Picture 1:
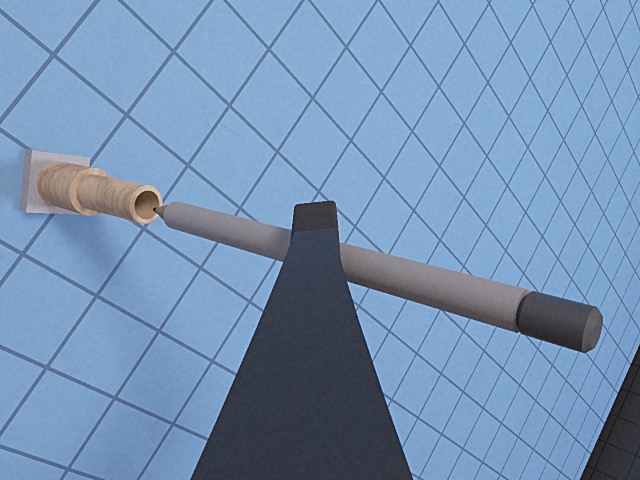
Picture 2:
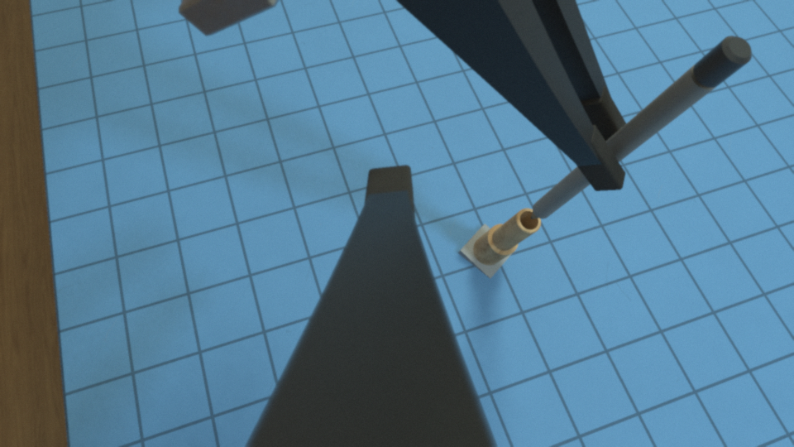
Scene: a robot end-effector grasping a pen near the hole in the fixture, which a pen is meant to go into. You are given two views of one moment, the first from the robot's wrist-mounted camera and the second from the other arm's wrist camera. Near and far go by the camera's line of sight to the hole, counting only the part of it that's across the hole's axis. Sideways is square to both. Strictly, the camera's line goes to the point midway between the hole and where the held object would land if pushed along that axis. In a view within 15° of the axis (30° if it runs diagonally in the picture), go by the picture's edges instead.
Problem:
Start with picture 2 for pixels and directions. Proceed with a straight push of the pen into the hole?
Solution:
Not yet. Shift the pen 0.7 mm away from the camera. Then guide it straight in.
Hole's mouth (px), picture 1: (147, 204)
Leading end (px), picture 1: (153, 209)
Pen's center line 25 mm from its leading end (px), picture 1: (211, 225)
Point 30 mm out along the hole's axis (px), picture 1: (218, 221)
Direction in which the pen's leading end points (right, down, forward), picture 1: [-0.76, -0.19, 0.62]
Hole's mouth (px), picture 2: (529, 220)
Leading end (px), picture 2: (531, 218)
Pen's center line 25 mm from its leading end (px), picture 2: (558, 196)
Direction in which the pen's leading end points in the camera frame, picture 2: [-0.18, 0.32, 0.93]
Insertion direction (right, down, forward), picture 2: [-0.21, 0.30, 0.93]
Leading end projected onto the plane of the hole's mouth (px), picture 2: (527, 220)
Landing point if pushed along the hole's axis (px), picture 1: (145, 207)
